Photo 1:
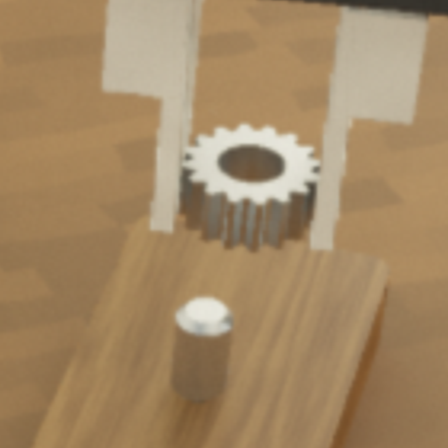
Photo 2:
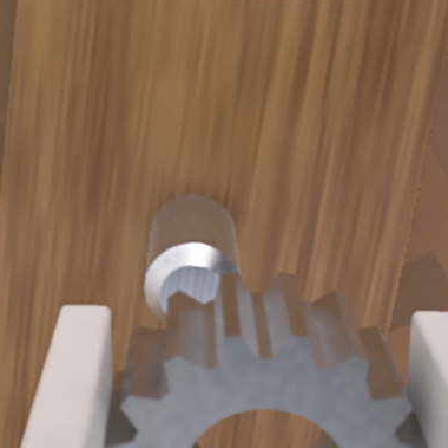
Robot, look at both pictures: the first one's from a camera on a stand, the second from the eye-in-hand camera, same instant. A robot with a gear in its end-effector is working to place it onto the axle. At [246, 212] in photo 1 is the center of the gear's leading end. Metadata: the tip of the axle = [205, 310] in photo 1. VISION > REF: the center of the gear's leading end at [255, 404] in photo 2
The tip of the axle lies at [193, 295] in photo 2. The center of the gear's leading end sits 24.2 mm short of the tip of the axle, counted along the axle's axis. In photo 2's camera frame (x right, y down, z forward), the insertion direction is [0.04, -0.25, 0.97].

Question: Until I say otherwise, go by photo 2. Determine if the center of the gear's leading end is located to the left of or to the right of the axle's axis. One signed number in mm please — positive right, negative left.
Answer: 5.7
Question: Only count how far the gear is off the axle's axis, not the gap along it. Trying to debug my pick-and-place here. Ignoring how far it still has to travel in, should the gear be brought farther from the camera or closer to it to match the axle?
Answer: Farther
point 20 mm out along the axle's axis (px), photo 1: [214, 229]
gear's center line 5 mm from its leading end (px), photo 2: [259, 436]
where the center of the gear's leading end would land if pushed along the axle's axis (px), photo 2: [242, 288]
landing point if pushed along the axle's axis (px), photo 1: [235, 310]
